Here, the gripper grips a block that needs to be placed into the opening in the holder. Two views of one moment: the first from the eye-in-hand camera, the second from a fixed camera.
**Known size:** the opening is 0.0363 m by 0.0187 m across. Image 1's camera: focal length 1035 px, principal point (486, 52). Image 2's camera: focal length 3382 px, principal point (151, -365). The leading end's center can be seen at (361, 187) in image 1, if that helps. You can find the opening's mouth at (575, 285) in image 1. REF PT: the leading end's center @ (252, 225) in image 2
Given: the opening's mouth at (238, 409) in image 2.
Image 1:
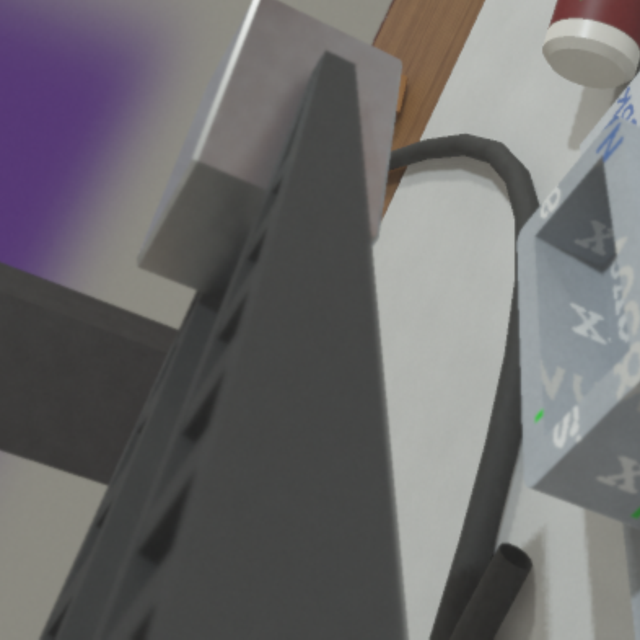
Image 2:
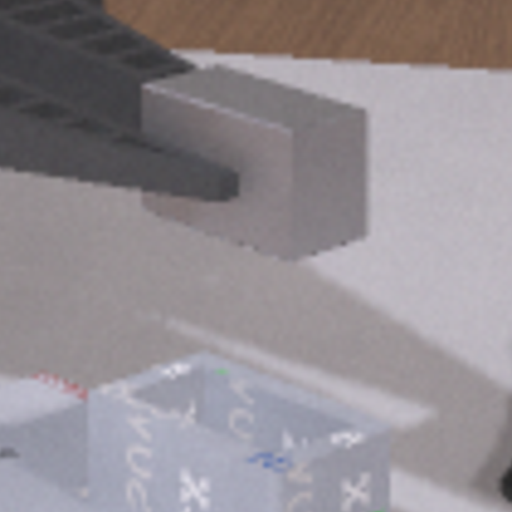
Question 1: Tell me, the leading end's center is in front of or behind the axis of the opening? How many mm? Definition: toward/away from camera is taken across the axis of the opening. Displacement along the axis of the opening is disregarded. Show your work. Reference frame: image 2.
Image 2: leading end at (252, 225), opening at (238, 409)
Image 1: leading end at (361, 187), opening at (575, 285)
Let g be the gap along the axis, d the offset away from image 2's camera, and s the offset to the right in image 2
s ≈ 2.2 mm
In image 2 it looks 29.7 mm out along the axis: 0.93 g + 0.37 d = 29.7
In image 1 it looks -0.3 mm across the axis (down is positive): 0.99 d + 0.1 s = -0.3
Solving: g = 32.1 mm, d = -0.5 mm
=> 0.5 mm in front
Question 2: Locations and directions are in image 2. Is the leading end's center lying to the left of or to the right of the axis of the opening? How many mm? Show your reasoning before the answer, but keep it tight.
Leading end at (252, 225), opening at (238, 409)
Gap along the axis ≈ 32.3 mm
Pushed straight in, it lands at (251, 410)
Its miss has a component of 12.9 px to the right
Scale that way ≈ 5.92 px/mm
Offset = 12.9 / 5.92 = 2.2 mm
=> 2.2 mm right
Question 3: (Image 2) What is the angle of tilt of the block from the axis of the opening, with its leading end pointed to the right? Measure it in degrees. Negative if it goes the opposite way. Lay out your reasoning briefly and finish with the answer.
Leading end at (252, 225)
20 mm back along its center line: (253, 108)
If it were straight, that would be at (253, 108)
The difference has a component of 0.4 px to the right
At about 6.01 px/mm, that's 0.4 / 6.01 = 0.1 mm
Its back end leans asin(0.1 / 20) = 0° that way
=> 0
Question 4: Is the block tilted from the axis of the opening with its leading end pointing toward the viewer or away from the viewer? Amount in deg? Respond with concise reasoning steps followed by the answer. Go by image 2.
If it were straight, the block would be seen about 71° from end-on
It's seen about 71° from end-on
Its back end leans 71 - 71 = 0°
=> 0 degrees
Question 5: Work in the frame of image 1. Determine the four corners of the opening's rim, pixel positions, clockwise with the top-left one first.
(602, 154), (630, 350), (544, 437), (534, 236)
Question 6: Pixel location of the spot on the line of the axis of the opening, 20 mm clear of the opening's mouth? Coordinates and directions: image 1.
(447, 228)
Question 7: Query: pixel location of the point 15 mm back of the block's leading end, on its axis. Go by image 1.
(254, 140)
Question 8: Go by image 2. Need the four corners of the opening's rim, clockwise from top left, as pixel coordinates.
(124, 393), (203, 365), (354, 425), (275, 455)
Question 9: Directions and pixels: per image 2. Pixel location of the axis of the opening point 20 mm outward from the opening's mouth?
(239, 294)
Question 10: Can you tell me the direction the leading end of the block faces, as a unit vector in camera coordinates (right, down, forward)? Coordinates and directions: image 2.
[-0.01, 0.99, 0.16]
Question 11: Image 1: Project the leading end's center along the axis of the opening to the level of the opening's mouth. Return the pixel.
(570, 280)
